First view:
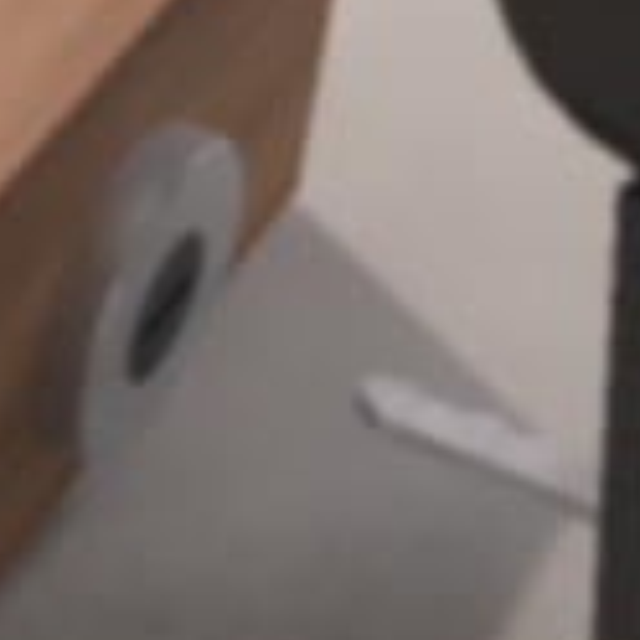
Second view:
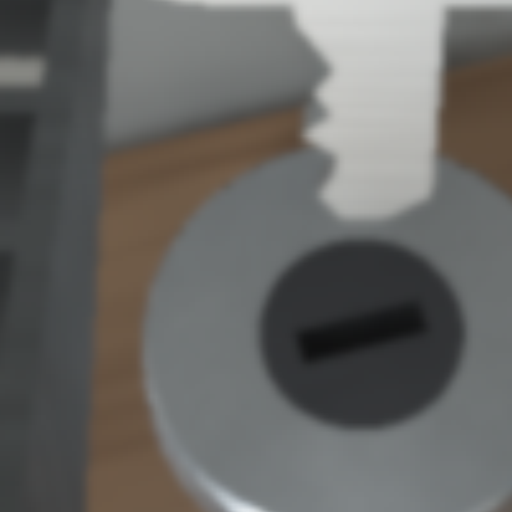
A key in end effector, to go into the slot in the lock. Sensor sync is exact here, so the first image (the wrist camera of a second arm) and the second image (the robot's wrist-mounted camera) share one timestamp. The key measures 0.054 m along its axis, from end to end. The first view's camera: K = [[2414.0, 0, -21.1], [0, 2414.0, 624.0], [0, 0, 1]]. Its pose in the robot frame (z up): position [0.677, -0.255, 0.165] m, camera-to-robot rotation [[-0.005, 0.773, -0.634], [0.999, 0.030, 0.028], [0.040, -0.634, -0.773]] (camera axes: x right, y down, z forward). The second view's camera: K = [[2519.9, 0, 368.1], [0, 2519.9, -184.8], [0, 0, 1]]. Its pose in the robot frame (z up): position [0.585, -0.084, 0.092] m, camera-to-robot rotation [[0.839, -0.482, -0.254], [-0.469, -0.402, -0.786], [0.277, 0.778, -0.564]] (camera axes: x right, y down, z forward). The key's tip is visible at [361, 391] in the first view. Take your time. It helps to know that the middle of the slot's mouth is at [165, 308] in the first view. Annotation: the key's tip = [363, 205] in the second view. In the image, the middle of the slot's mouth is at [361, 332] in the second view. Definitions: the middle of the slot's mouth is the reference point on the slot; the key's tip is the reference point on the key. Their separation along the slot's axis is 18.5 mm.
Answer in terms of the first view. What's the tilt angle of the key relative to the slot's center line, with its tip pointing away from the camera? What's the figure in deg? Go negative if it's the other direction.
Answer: 0
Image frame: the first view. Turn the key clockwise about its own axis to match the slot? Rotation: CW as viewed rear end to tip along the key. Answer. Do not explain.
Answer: No
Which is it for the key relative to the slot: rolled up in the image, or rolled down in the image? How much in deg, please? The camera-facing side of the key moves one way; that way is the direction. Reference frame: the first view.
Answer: Up, 16°
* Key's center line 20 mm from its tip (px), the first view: [584, 484]
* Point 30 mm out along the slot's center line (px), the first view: [488, 443]
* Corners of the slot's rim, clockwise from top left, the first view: [190, 267], [187, 289], [140, 349], [143, 327]
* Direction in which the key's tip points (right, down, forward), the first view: [-0.86, -0.41, 0.29]
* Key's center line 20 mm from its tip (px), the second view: [366, 39]
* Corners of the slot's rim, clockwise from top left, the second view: [293, 332], [418, 299], [429, 332], [303, 365]
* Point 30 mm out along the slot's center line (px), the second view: [365, 116]
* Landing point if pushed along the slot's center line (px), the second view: [361, 330]
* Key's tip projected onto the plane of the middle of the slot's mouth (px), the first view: [165, 309]
